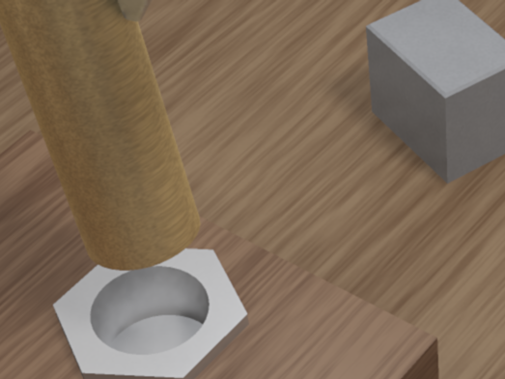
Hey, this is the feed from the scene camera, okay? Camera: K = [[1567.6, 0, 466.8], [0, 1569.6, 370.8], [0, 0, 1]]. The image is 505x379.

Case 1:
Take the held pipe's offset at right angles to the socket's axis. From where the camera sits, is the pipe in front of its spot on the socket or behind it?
in front
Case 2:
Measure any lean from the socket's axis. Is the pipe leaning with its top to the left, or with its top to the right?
Top to the left
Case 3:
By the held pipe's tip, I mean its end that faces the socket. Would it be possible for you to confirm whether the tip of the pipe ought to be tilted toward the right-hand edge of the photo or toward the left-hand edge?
It ought to be tilted toward the left-hand edge.
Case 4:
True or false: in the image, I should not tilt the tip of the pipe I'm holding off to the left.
False
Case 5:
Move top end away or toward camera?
toward
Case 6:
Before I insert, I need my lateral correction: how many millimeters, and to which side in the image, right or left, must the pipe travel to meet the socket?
2 mm, left
